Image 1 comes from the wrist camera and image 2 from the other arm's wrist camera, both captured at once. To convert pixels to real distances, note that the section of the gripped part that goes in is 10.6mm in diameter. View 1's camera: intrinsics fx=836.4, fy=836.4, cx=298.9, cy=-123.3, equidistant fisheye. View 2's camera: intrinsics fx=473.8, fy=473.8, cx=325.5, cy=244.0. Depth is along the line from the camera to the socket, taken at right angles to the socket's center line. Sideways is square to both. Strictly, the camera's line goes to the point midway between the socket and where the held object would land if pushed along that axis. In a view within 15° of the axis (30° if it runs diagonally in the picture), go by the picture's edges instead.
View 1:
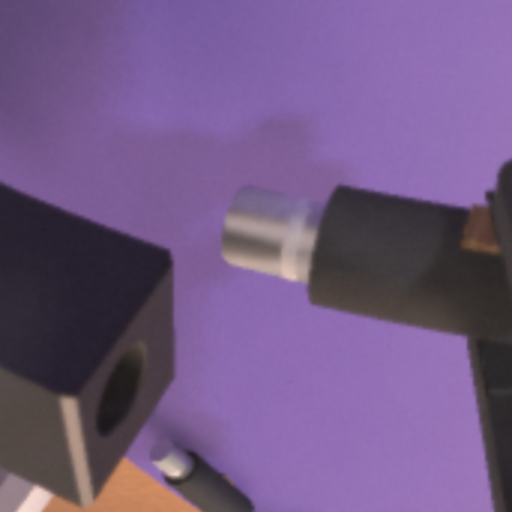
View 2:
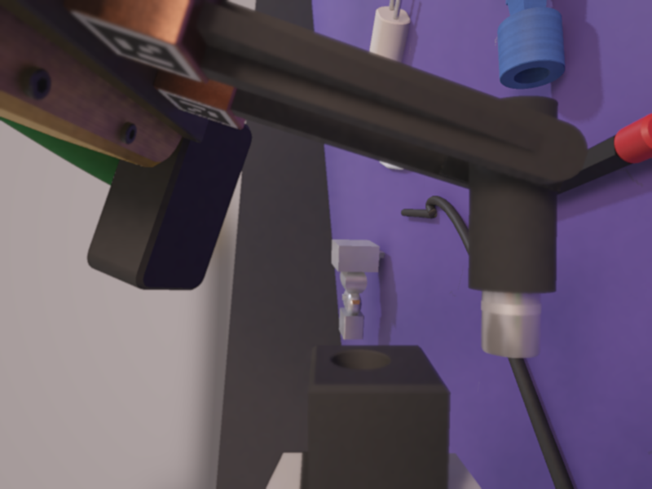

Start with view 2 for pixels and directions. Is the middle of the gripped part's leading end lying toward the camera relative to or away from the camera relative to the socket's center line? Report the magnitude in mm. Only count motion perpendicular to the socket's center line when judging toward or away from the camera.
away, 8 mm

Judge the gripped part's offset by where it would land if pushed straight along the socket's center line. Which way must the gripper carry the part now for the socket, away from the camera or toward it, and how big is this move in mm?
Toward the camera, 8 mm.

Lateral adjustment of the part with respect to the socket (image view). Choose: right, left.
Left

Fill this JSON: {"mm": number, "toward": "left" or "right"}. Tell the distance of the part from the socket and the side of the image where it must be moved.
{"mm": 28, "toward": "left"}

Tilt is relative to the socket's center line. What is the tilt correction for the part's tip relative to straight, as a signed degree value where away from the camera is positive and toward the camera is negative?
+4°

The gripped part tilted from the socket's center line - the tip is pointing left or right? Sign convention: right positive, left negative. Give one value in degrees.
1

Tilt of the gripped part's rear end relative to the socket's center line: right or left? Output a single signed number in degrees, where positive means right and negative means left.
-1
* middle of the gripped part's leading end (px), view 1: (237, 223)
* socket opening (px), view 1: (122, 390)
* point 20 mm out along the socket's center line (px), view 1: (304, 456)
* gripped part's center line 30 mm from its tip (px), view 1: (472, 273)
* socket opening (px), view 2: (360, 359)
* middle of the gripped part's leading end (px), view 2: (510, 351)
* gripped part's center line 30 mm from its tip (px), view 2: (511, 194)
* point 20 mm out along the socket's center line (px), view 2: (360, 253)
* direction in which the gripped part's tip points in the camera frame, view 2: [-0.01, 1.00, 0.01]
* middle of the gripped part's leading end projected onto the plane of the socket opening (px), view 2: (510, 356)
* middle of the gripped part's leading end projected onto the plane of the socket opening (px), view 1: (230, 221)
